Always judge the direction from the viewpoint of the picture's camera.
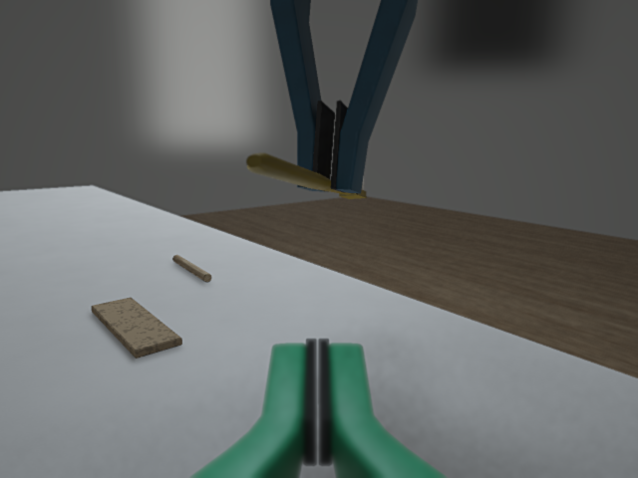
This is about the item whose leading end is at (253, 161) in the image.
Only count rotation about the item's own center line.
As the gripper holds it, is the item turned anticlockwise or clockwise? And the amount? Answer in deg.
Anticlockwise, 7 deg
